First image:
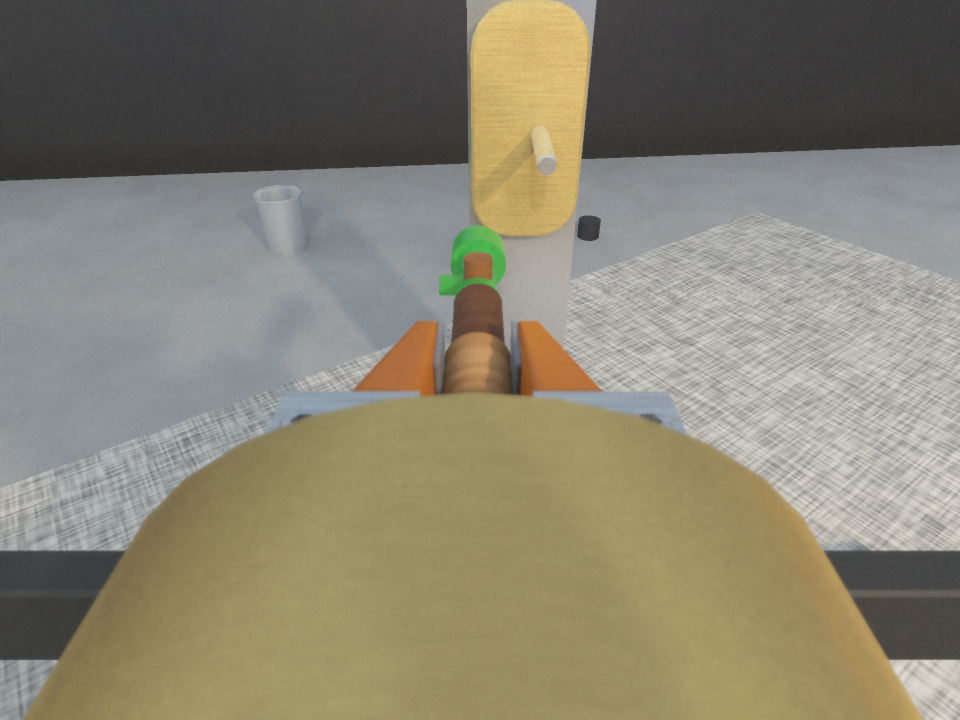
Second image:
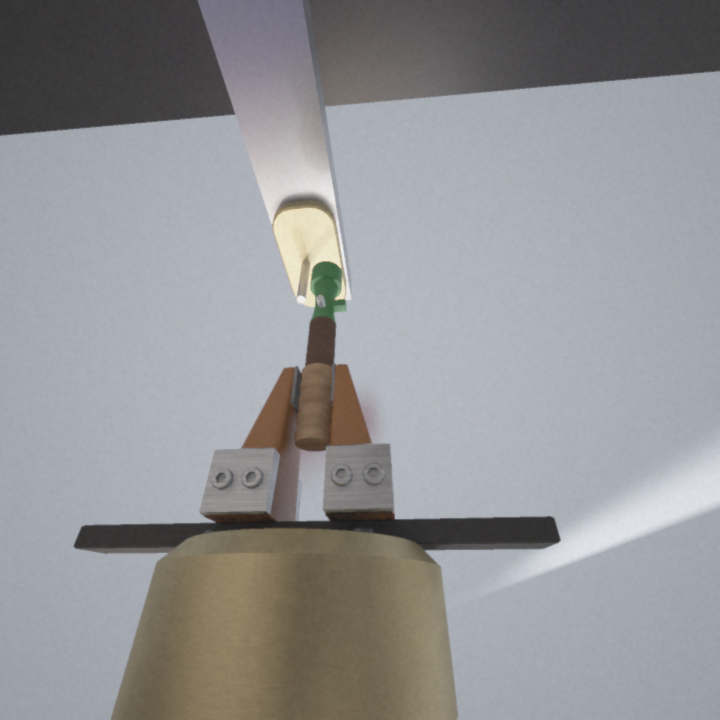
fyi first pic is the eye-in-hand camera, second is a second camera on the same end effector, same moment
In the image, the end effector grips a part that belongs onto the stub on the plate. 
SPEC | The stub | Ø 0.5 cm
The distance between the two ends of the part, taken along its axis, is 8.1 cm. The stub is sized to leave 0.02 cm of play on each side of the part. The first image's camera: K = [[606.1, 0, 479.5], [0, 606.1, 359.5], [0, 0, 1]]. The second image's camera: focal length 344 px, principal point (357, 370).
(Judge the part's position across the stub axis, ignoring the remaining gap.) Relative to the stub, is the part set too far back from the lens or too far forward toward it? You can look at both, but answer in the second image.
Too far forward toward the lens, 24 mm.

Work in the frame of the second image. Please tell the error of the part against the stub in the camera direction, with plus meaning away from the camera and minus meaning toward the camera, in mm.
-24 mm

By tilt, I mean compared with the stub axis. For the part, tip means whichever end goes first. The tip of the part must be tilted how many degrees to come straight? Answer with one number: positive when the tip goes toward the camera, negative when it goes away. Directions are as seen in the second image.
-2°

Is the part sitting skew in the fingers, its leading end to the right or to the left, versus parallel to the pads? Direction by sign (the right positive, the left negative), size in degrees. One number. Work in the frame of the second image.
0

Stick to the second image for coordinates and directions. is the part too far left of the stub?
no

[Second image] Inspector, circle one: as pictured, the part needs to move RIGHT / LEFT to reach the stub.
Left
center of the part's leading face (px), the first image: (478, 250)
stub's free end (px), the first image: (547, 165)
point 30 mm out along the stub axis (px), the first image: (558, 209)
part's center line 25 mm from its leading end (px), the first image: (478, 293)
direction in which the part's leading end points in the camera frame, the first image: [0.00, -0.54, 0.84]
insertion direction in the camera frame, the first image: [0.01, -0.57, 0.82]
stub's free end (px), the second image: (301, 299)
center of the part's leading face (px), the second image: (327, 273)
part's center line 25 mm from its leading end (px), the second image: (323, 314)
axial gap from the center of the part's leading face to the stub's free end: 7 mm
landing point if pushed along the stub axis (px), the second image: (327, 263)
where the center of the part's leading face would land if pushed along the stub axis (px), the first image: (478, 239)

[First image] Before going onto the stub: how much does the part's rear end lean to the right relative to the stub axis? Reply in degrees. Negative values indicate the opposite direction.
1
